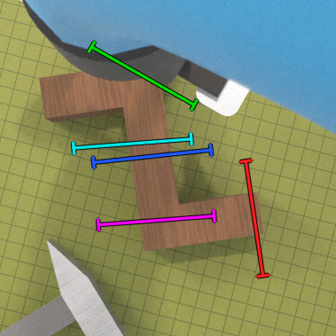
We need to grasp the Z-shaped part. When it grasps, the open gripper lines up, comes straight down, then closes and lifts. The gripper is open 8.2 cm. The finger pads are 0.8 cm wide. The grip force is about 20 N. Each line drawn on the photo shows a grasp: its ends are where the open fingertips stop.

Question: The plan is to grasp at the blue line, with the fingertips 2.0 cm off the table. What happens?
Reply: It's held firmly, and lifts cleanly.
